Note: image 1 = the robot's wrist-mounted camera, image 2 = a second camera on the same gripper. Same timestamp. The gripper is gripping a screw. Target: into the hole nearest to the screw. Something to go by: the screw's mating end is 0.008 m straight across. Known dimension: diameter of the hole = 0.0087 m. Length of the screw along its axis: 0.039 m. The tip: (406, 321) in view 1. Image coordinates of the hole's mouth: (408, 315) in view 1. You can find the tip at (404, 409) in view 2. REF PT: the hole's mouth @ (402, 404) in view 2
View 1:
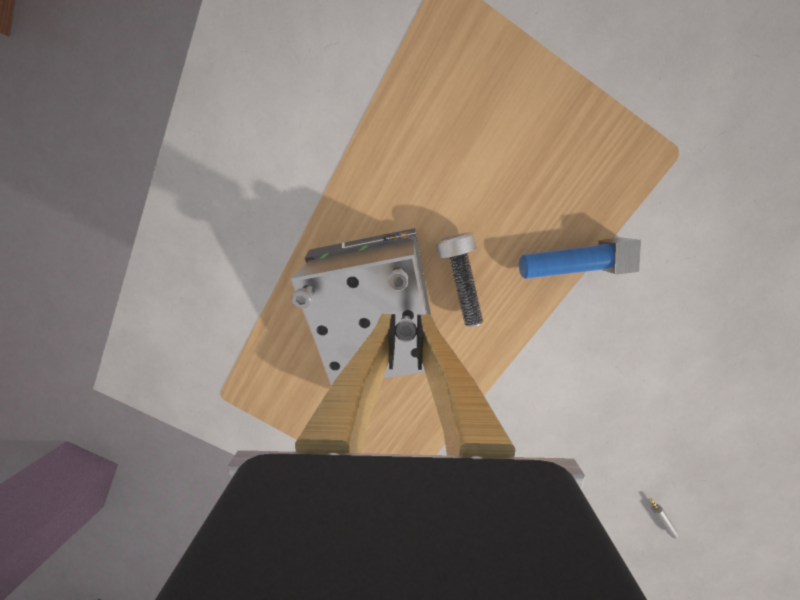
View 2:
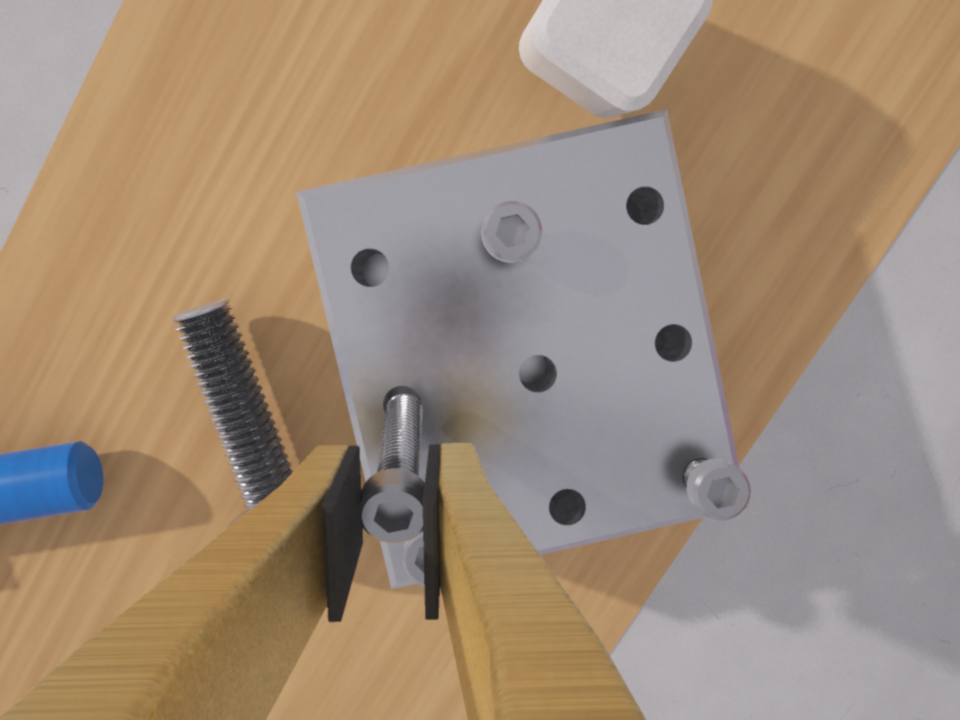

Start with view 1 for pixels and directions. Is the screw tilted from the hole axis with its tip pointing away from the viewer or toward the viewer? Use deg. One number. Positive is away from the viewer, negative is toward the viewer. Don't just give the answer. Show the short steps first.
If it were straight, the screw would be seen about 28° from end-on
It's seen about 8° from end-on
Its tail end leans 28 - 8 = 20° toward the viewer, so its tip points away from the viewer
Final answer: 20
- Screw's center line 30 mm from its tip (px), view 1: (406, 328)
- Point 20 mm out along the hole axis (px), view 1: (408, 329)
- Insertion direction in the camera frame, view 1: [0.02, -0.41, 0.91]
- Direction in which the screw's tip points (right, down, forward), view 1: [0.03, -0.06, 1.00]
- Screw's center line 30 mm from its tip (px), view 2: (396, 486)
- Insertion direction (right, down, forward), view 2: [-0.03, -0.08, 1.00]
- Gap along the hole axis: 8.8 mm
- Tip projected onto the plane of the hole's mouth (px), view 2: (406, 404)
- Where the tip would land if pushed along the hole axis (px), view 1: (406, 315)
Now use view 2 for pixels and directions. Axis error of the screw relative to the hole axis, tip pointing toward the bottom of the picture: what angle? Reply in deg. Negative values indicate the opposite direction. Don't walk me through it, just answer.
-20
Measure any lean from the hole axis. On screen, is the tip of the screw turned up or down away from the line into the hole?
up
